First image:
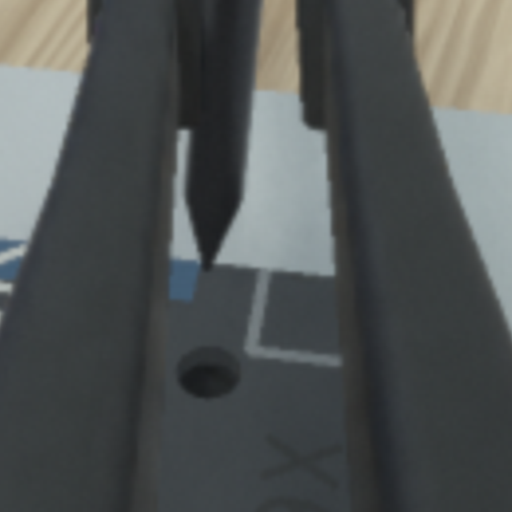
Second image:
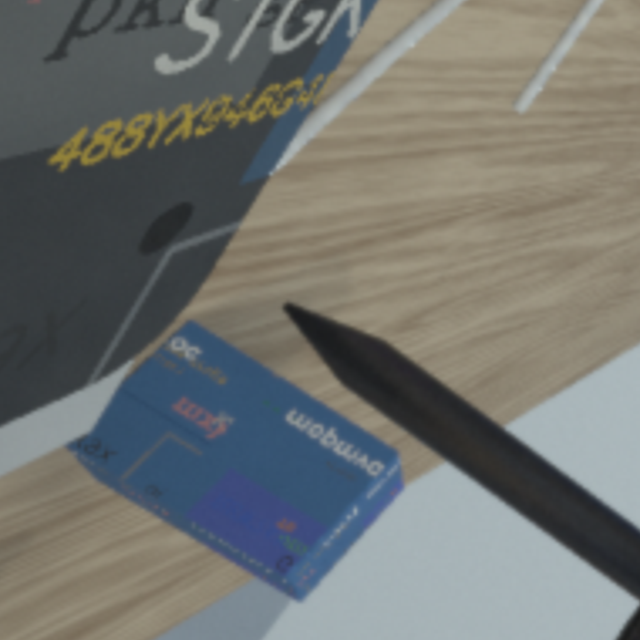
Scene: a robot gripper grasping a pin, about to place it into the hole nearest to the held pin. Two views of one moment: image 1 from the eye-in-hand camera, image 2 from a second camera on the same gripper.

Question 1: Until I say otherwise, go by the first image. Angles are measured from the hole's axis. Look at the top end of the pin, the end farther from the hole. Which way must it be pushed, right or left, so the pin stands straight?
Left
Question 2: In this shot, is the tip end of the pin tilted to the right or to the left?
It's tilted to the left.
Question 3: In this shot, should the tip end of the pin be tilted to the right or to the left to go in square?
It should be tilted to the right.
